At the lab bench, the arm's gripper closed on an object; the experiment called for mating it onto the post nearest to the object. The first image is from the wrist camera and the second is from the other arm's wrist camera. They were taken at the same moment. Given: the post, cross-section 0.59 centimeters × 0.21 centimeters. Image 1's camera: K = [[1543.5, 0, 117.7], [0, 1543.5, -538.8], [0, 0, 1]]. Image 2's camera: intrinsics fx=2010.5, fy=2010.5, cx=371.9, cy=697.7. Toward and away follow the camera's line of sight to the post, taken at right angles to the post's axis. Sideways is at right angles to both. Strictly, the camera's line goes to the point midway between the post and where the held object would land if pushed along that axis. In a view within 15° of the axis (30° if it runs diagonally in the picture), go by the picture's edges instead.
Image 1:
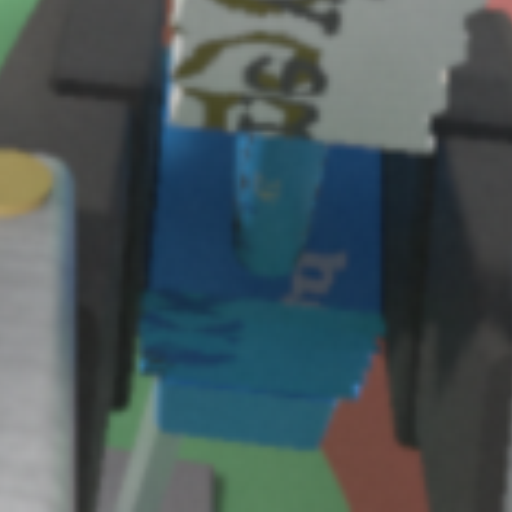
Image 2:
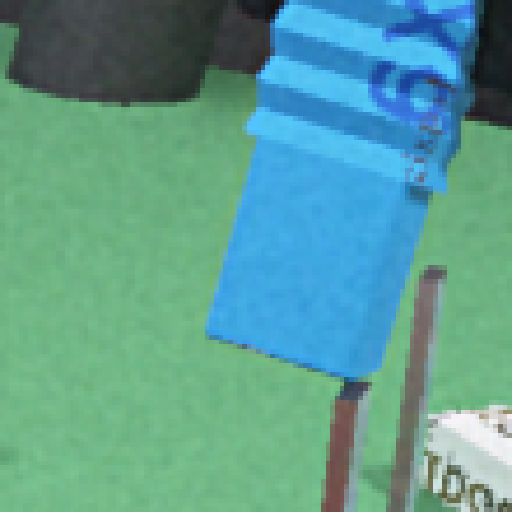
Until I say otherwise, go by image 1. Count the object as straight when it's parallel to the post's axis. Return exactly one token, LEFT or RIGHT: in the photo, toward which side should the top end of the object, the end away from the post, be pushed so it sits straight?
RIGHT
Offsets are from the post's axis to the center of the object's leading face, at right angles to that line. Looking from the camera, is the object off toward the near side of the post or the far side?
Far side
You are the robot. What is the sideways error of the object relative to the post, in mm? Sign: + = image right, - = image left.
+3.4 mm
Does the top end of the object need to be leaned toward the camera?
No
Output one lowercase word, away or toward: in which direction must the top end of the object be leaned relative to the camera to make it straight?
away
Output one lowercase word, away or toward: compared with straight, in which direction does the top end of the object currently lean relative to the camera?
toward
